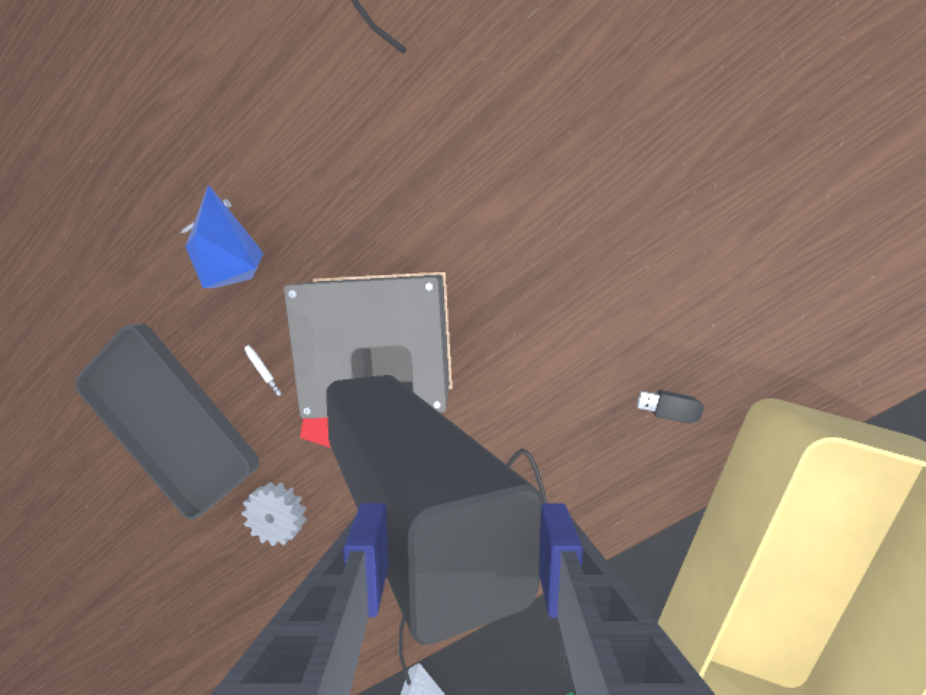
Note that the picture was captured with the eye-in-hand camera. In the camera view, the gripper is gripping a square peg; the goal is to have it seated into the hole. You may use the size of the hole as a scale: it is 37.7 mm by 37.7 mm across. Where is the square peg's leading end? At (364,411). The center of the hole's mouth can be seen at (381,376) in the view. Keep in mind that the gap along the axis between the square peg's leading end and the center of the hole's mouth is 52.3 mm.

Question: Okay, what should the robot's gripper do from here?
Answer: Tilt the square peg's tail end 25.5 deg left, pivoting on its tip. Turn it 3.0 deg counterclockwise, as seen from its tail end. Move the square peg 0.7 mm left and 5.0 mm up in the image. Then slide it straight in.
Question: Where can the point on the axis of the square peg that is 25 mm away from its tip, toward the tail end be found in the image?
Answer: (376,427)
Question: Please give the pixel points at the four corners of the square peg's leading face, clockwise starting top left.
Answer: (327,383), (395,375), (397,438), (331,449)
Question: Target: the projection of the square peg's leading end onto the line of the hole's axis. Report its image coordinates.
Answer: (362,402)
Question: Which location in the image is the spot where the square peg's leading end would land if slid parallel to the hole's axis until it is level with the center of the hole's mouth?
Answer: (383,384)
